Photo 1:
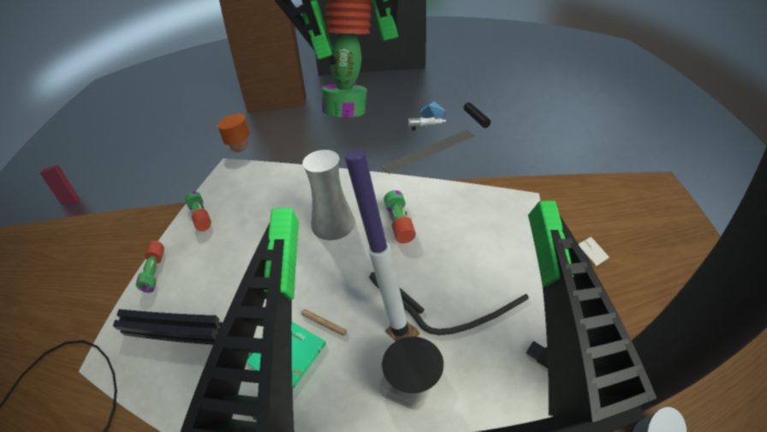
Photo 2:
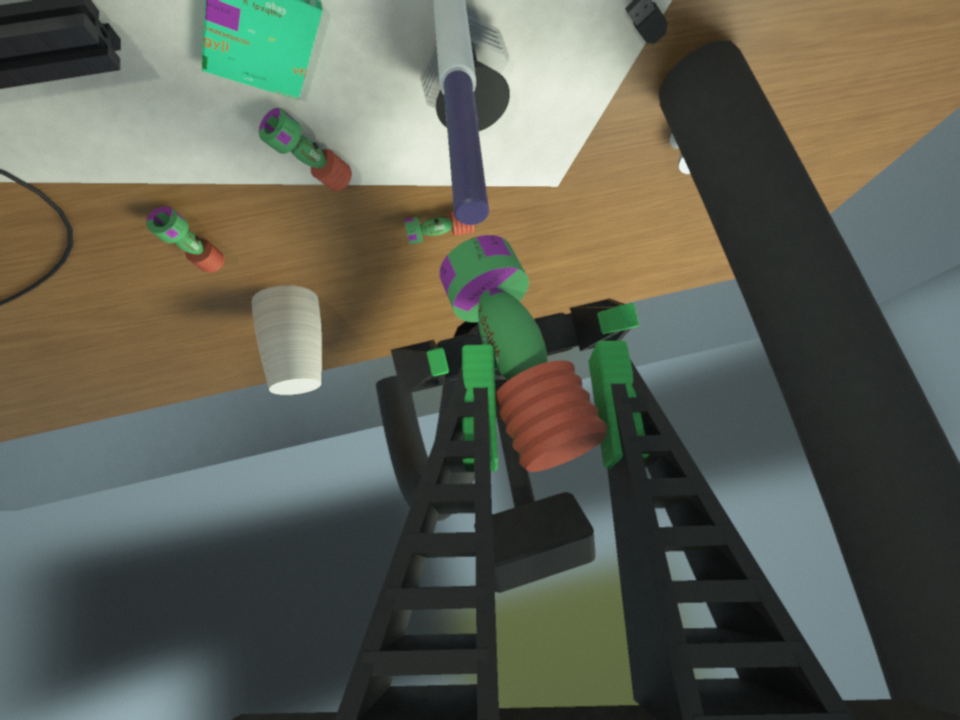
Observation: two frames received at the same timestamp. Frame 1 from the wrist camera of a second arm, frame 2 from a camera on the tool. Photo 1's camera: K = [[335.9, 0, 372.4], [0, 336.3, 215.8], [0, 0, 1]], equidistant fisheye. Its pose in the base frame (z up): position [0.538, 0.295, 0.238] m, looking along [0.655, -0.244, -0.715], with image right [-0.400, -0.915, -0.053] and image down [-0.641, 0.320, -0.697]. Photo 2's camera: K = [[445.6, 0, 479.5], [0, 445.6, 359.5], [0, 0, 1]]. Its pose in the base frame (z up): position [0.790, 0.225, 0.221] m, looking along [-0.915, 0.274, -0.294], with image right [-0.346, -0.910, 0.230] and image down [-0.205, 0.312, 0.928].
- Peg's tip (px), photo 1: [354, 154]
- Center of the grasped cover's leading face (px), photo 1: [343, 111]
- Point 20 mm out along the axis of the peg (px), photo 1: [345, 119]
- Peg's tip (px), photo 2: [471, 213]
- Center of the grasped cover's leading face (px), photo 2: [476, 264]
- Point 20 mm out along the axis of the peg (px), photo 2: [477, 265]
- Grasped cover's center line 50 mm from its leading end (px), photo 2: [552, 423]
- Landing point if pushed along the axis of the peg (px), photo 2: [469, 203]
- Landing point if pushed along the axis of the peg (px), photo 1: [353, 151]

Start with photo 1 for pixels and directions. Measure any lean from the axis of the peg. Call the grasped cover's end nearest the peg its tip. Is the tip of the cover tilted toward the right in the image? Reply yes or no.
no

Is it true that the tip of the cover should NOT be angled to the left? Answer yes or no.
yes

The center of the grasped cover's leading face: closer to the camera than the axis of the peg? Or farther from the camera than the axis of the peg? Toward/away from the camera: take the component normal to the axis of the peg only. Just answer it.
Farther

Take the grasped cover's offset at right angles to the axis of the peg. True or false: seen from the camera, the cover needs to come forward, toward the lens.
True

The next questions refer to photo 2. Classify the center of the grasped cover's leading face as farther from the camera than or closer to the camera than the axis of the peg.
Closer

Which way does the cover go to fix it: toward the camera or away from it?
Away from the camera, 4.1 mm.
